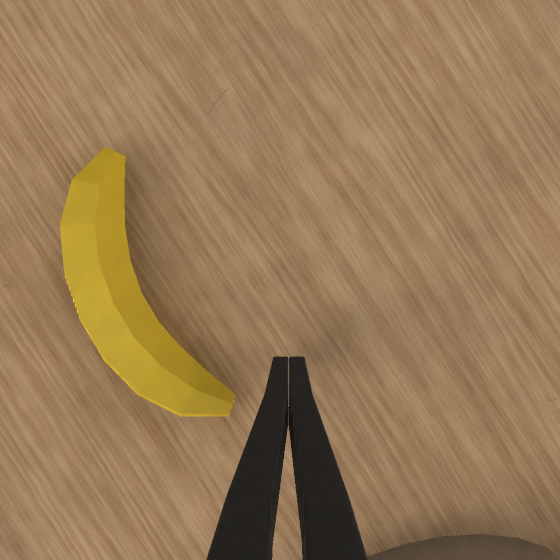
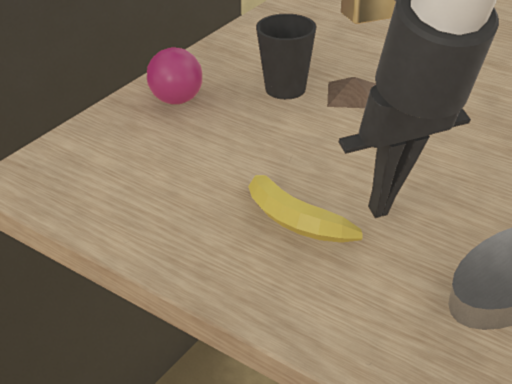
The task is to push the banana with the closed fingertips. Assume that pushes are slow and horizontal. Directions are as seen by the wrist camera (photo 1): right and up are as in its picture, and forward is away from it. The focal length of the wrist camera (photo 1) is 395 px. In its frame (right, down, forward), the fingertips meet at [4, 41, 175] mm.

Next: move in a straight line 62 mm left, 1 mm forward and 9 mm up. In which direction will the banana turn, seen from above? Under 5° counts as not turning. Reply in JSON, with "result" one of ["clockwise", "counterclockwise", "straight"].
{"result": "clockwise"}
